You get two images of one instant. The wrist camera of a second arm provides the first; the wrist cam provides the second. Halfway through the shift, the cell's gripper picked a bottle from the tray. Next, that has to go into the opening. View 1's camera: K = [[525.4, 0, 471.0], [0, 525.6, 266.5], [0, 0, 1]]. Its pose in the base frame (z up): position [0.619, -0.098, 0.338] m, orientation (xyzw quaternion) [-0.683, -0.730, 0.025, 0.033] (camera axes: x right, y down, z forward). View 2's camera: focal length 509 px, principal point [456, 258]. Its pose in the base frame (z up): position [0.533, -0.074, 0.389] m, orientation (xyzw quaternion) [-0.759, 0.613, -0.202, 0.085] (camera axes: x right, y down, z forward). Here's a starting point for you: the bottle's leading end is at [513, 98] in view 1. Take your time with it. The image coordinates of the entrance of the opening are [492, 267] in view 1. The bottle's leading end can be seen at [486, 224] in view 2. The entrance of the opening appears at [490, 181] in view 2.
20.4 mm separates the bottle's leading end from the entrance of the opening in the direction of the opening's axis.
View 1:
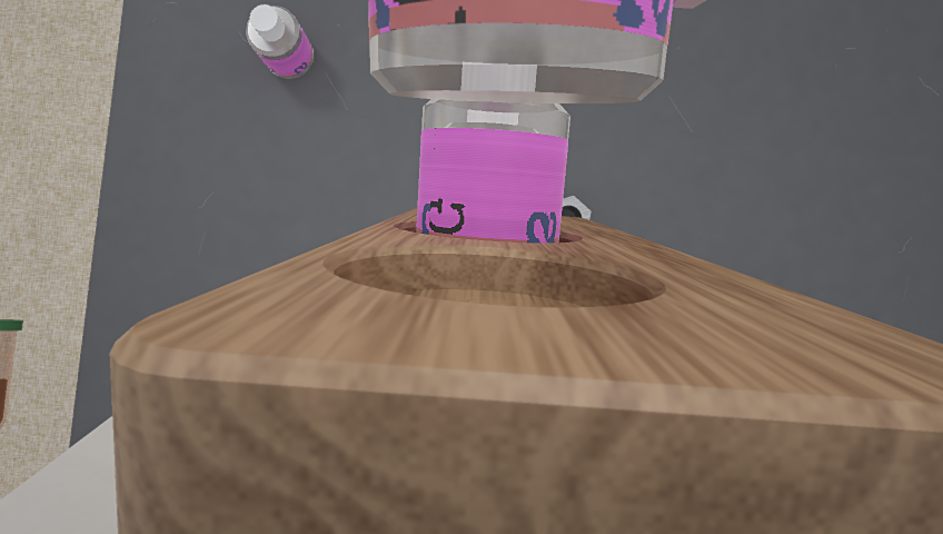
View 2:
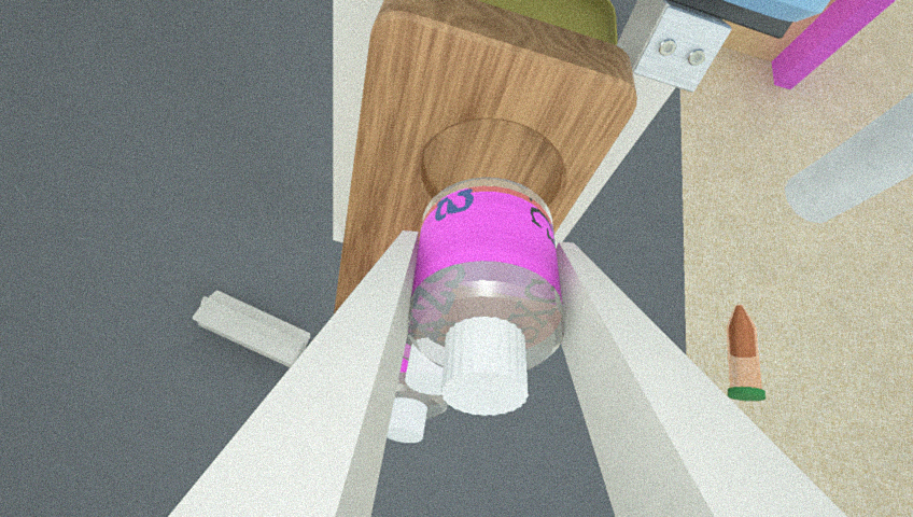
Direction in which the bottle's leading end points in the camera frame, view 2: [0.05, -0.72, 0.69]
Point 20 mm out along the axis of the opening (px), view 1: [504, 106]
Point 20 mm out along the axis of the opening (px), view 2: [484, 234]
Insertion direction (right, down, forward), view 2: [0.11, -0.78, 0.62]
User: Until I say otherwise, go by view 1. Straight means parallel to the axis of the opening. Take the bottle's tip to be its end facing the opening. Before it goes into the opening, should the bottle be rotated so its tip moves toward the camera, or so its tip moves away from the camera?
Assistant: It should be rotated so its tip moves toward the camera.
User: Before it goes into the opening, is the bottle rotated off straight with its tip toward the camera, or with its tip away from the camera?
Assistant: It's rotated with its tip away from the camera.
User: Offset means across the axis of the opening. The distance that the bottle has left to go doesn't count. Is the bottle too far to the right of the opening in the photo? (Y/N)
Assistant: Y
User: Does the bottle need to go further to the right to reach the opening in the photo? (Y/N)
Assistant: N
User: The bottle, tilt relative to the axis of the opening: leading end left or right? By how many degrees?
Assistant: Right, 2 deg
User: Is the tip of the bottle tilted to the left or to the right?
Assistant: The tip is tilted to the right.
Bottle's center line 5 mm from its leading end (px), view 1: [515, 51]
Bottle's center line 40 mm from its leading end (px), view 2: [484, 363]
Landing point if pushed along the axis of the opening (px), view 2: [492, 169]
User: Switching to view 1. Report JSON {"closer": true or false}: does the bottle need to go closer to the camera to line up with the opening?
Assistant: {"closer": false}
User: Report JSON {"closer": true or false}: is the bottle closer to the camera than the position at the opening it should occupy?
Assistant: {"closer": true}
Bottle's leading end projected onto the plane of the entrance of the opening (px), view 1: [499, 273]
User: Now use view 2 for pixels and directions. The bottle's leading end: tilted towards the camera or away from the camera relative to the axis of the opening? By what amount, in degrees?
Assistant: Away, 6 deg
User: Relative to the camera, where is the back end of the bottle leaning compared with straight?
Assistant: Toward the camera
